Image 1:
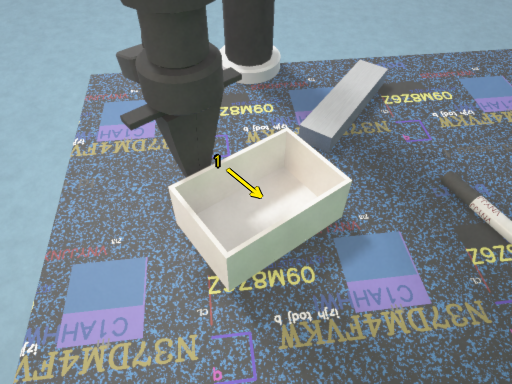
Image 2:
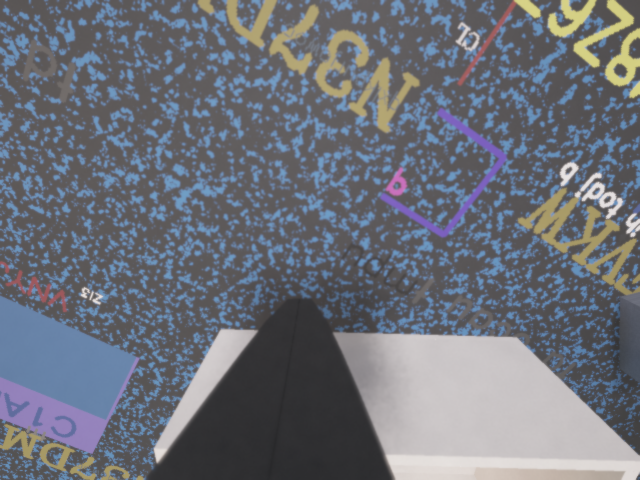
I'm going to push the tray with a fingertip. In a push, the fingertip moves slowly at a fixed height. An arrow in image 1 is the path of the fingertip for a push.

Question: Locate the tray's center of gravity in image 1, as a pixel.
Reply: [260, 207]
